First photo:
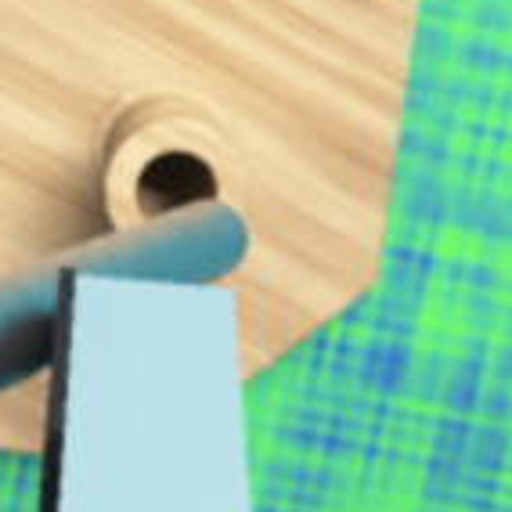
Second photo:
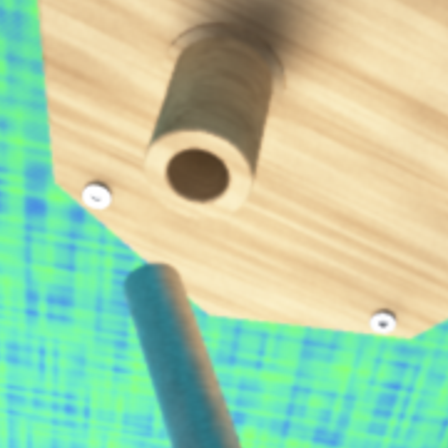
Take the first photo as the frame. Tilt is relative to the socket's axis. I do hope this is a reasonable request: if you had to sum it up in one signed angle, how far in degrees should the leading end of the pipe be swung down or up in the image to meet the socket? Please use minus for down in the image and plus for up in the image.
+3°

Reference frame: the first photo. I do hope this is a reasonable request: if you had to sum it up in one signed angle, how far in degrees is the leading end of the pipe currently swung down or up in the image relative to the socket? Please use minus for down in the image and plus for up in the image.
-3°

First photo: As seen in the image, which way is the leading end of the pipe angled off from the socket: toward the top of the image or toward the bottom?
bottom

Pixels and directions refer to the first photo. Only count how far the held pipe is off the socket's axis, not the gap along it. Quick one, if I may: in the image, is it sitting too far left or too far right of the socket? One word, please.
right

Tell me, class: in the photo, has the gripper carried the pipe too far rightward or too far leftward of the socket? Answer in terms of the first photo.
It has carried it too far rightward.

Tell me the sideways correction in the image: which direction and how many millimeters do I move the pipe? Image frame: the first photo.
Left, 2.5 mm

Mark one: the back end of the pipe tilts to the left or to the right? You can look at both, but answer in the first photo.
left

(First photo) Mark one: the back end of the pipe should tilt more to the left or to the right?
right
